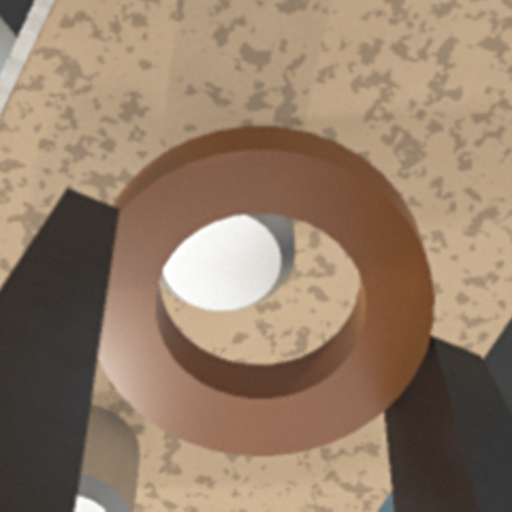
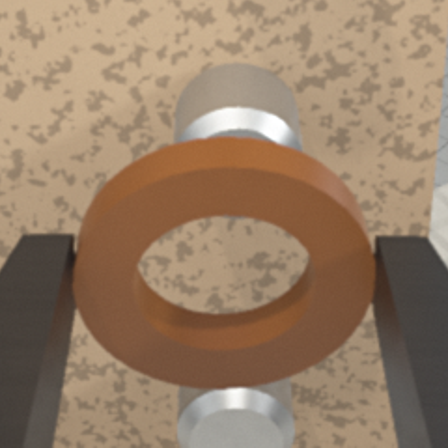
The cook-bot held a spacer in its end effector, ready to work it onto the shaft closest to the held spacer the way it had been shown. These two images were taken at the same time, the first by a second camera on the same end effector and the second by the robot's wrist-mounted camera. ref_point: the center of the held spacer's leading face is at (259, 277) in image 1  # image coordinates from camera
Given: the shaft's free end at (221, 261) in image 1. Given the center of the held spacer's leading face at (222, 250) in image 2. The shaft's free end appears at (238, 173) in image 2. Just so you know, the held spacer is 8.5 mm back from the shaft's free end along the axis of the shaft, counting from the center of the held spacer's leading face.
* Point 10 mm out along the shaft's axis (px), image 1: (219, 317)
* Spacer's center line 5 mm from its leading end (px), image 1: (260, 303)
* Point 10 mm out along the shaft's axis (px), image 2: (239, 220)
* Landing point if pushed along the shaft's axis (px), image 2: (222, 209)
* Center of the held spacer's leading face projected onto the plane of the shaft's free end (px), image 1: (258, 231)
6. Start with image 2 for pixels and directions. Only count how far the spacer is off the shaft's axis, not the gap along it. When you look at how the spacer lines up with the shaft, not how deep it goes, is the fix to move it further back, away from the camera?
No
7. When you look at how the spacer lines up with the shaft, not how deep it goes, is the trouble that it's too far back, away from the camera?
Yes
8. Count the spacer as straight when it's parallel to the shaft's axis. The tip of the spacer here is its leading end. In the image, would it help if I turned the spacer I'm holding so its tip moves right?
Yes
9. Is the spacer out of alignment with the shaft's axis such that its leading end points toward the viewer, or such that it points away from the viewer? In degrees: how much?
Toward, 5 deg
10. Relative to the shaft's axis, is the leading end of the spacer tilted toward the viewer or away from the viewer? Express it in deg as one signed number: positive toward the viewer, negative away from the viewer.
5
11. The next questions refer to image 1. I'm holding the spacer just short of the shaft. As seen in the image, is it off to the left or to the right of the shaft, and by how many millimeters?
To the right, 5 mm
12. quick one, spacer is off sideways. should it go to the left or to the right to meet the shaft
to the left
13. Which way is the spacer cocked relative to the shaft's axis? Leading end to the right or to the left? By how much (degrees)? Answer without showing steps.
0 deg
